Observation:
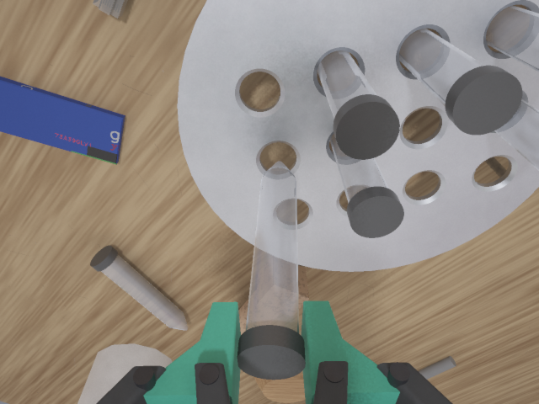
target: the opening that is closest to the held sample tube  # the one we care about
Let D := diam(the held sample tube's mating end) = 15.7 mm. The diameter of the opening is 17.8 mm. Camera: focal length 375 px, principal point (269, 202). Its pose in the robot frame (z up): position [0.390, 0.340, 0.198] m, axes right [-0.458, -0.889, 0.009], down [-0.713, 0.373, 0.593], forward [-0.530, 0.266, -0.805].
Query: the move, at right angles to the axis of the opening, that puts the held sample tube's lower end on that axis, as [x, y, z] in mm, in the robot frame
[0.8, 0.1, 0.0]
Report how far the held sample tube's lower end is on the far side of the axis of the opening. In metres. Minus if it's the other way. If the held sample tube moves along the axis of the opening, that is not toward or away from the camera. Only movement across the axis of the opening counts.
0.0007
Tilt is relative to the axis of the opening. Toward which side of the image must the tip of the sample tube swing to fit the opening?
Left
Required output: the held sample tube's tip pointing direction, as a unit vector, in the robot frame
[0.02, -0.07, -1.00]
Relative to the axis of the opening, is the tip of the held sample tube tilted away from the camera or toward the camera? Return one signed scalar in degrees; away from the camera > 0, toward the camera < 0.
-2.7
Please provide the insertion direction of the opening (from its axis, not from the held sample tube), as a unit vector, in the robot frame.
[0.00, 0.00, -1.00]
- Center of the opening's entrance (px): (278, 160)
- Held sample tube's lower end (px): (279, 164)
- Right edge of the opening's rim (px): (296, 159)
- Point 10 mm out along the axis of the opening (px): (278, 171)
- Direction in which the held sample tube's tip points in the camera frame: [0.04, -0.63, 0.77]
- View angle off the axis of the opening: 30.2°
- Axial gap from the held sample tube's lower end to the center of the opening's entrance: 0.0025 m
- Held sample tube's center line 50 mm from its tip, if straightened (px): (283, 234)
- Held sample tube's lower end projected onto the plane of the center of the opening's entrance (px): (279, 162)
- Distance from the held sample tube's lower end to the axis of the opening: 0.0008 m
